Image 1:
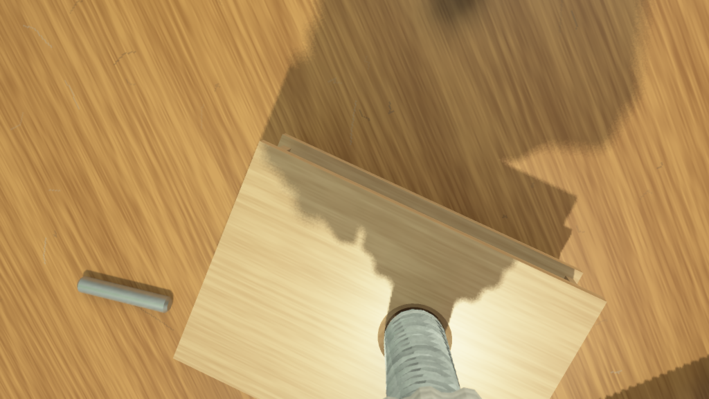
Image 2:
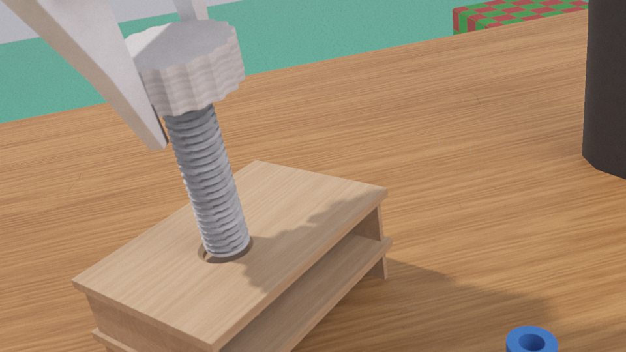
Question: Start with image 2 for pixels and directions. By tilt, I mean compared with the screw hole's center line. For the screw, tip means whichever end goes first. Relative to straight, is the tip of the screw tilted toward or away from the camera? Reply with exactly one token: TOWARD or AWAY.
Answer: AWAY
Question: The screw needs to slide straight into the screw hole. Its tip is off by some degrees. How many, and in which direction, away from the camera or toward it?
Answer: 5 degrees, away from the camera.
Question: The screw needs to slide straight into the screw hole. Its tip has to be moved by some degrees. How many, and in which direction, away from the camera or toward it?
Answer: 5 degrees, toward the camera.
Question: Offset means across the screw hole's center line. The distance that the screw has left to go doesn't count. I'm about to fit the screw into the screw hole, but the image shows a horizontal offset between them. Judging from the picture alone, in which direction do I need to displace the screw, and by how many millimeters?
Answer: Left, 1 mm.
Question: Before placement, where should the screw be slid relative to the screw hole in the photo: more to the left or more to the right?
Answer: It should be slid more to the left.
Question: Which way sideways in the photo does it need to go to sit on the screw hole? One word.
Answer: left
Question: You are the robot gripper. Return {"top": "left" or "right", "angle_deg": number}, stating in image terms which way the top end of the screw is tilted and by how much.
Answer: {"top": "left", "angle_deg": 3}
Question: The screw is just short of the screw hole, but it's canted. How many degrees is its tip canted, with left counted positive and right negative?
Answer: -3°
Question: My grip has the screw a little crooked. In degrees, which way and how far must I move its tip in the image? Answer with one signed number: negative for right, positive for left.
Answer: 3°
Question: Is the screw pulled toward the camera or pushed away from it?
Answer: pulled
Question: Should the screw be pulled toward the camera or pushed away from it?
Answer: pushed
